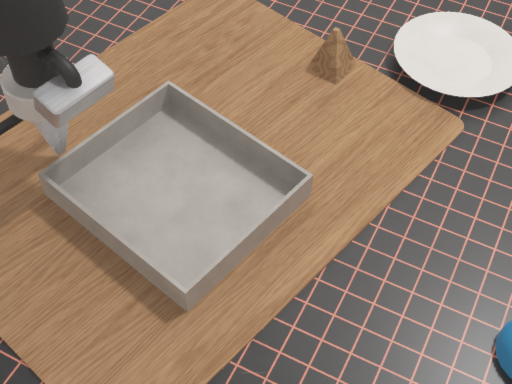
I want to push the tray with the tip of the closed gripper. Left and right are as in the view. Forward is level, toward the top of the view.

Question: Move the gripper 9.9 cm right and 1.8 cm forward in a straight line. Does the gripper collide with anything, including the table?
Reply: Yes
